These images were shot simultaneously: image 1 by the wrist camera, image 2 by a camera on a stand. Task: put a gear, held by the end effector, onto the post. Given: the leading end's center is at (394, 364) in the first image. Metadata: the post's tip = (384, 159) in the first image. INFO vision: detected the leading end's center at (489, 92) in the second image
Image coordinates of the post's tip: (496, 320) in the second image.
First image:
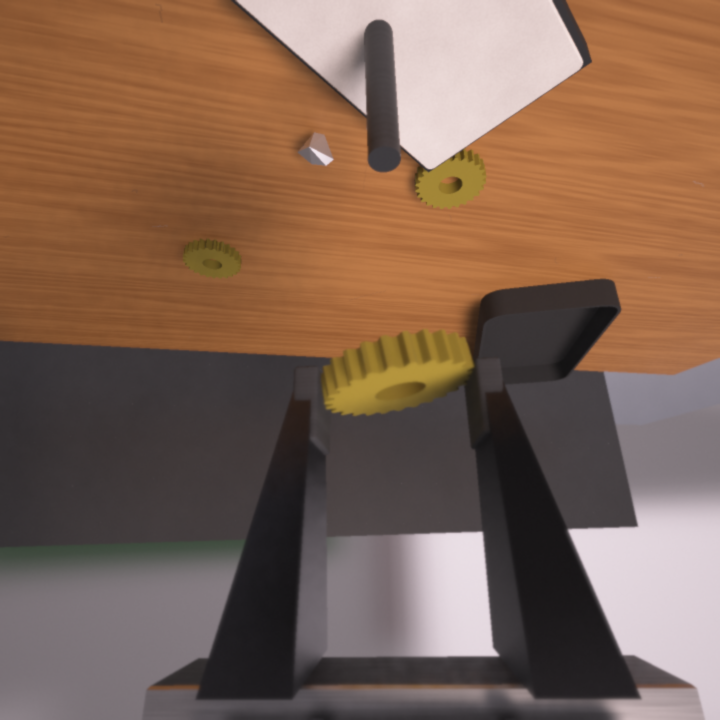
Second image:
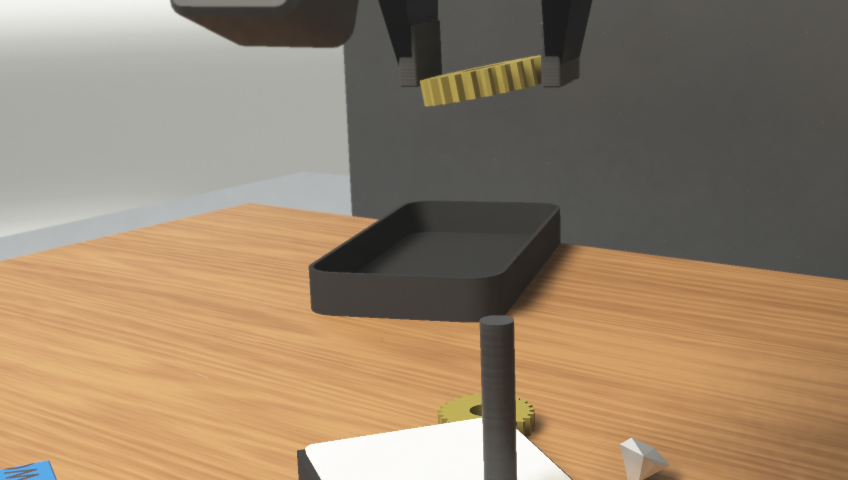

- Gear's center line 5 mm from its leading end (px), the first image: (398, 381)
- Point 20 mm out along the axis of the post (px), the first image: (386, 210)
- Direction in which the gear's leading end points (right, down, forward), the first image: [-0.20, -0.91, 0.36]
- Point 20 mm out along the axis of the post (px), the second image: (495, 257)
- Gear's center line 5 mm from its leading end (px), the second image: (486, 76)
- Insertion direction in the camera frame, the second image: [0.04, 0.97, 0.22]
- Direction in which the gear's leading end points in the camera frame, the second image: [0.20, 0.97, 0.16]
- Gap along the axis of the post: 71.0 mm
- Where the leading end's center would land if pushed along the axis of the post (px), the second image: (494, 321)
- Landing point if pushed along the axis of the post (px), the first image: (384, 155)
